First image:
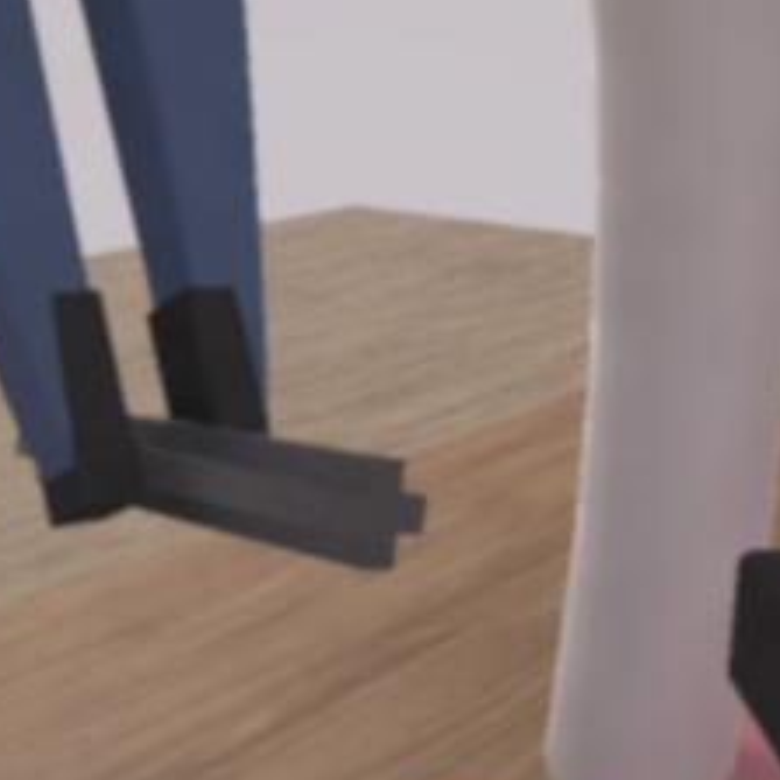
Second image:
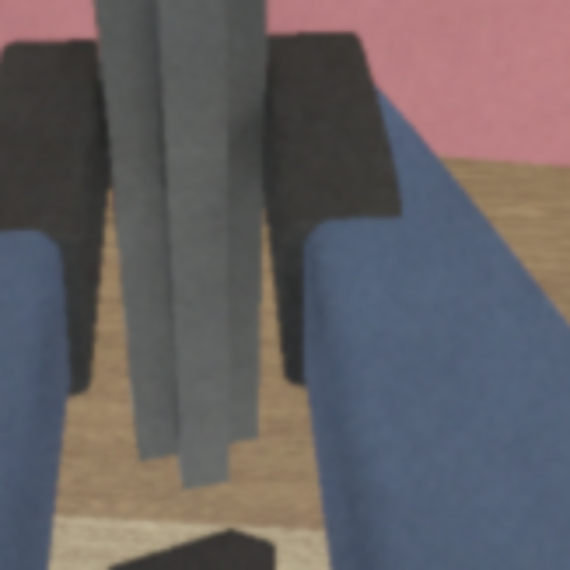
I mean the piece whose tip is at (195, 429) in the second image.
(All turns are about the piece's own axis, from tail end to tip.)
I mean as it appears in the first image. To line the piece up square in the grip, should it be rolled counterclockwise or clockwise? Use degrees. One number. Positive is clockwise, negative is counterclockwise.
-9

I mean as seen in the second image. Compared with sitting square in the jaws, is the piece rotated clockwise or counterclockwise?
Counterclockwise

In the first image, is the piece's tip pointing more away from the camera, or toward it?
Toward
